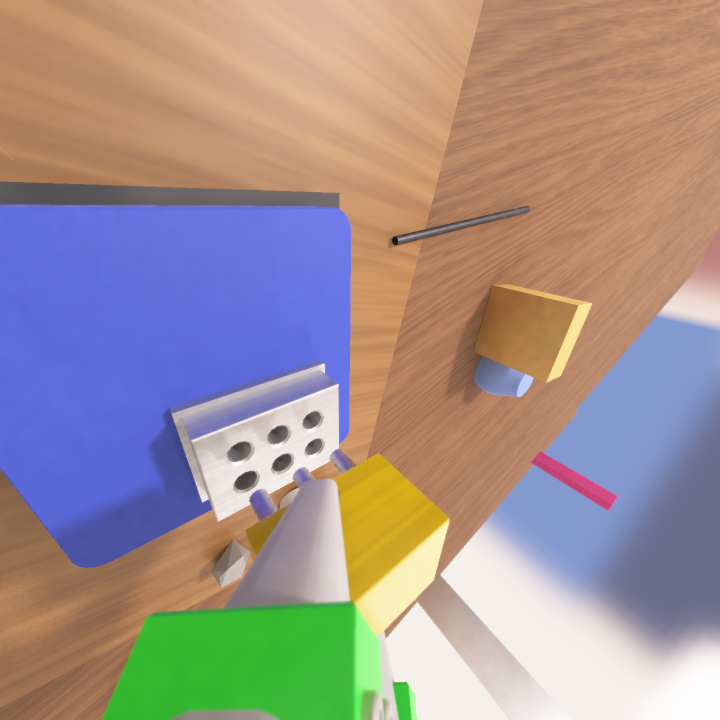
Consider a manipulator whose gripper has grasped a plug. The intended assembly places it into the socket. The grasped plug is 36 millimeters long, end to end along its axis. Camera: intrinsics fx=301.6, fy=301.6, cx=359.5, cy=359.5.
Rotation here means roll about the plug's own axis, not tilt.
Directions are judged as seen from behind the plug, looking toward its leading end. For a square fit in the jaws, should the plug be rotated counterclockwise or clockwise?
Counterclockwise

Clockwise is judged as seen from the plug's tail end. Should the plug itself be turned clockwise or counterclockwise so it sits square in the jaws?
Counterclockwise

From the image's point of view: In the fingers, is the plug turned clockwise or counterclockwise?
Clockwise
